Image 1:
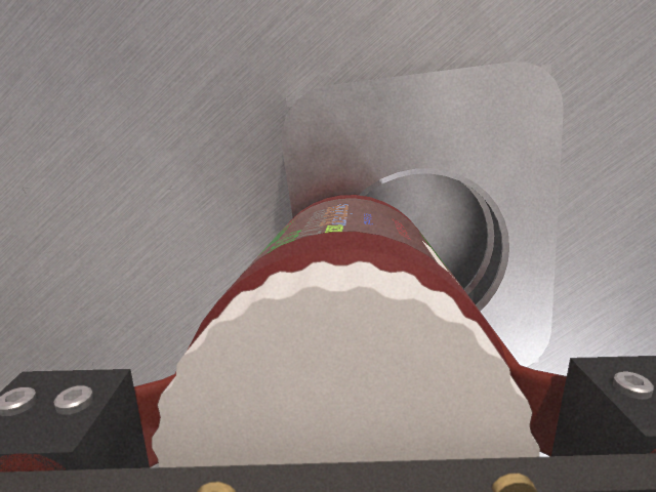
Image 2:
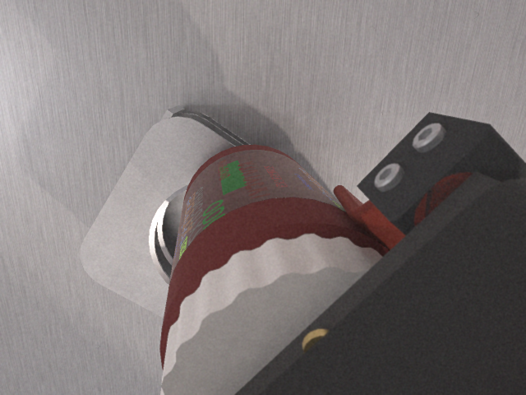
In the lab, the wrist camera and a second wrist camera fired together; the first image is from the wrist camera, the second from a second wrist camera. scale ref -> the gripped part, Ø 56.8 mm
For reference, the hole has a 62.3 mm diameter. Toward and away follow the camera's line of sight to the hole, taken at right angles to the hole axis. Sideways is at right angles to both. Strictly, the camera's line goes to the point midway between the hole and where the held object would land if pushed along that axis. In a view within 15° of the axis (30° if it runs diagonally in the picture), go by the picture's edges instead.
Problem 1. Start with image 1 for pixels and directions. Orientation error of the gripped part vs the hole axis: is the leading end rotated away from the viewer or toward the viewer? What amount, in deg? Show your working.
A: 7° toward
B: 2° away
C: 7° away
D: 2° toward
Leading end at (350, 274)
50 mm back along its center line: (347, 333)
If it were straight, that would be at (364, 352)
The difference has a component of 23.4 px toward the viewer
At about 3.61 px/mm, that's 23.4 / 3.61 = 6.5 mm
Its rear end leans asin(6.5 / 50) = 7° that way, so its leading end points away from the viewer
So: C
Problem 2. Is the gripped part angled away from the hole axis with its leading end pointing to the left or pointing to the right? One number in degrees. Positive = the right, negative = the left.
2
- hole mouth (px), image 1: (419, 259)
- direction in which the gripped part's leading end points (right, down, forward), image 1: [0.06, -0.22, 0.97]
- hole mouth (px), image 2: (219, 246)
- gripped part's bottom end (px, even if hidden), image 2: (250, 208)
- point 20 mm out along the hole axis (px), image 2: (215, 268)
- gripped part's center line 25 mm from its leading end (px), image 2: (258, 232)
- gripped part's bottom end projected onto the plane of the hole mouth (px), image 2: (250, 203)
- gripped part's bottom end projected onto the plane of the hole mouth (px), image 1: (349, 268)
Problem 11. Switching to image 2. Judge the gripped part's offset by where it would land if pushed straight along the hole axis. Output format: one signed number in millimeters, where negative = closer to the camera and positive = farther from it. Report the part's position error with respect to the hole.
-23.3
